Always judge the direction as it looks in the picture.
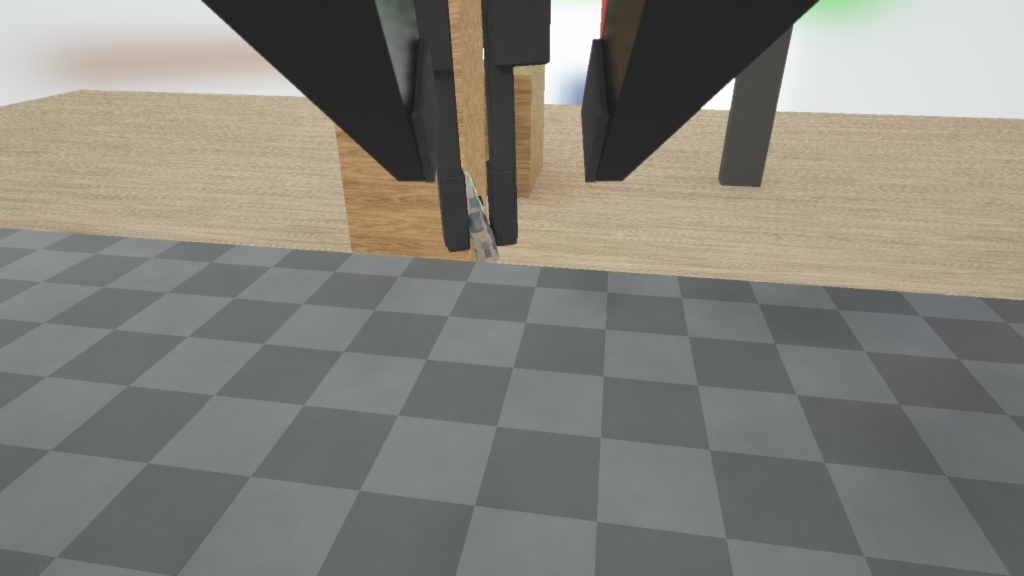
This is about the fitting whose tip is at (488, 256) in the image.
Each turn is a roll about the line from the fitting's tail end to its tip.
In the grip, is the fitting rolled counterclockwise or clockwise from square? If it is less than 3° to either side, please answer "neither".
counterclockwise
